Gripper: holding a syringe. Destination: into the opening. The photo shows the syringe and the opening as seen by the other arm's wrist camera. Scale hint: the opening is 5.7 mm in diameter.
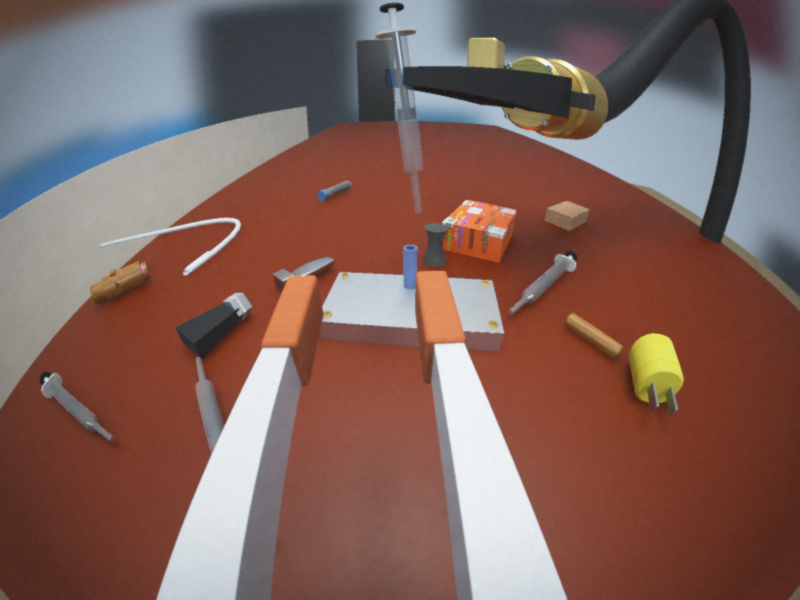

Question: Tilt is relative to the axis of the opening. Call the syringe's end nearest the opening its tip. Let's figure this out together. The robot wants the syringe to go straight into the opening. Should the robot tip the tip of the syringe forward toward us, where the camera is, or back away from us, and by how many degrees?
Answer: Back away from us, 5 degrees.
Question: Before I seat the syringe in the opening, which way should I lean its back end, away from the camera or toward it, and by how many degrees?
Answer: Toward the camera, by 5 degrees.
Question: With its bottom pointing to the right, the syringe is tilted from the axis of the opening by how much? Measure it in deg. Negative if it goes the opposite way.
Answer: 7
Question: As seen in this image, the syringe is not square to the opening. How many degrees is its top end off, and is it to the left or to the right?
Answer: 7 degrees, to the left
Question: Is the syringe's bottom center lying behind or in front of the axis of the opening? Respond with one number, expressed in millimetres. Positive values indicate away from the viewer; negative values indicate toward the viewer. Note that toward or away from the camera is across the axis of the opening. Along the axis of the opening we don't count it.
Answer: -7
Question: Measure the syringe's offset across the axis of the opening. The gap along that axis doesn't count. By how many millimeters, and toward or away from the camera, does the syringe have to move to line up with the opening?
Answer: 7 mm away from the camera.
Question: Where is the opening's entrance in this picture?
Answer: x=410, y=247
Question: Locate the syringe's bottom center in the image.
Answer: x=418, y=212
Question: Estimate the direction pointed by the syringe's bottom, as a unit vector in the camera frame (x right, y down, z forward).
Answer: [0.12, 0.85, 0.51]
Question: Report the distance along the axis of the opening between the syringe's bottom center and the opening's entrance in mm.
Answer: 25 mm
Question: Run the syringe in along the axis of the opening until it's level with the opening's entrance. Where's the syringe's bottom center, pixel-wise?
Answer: x=417, y=252
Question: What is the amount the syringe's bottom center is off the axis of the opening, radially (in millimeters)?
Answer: 8 mm
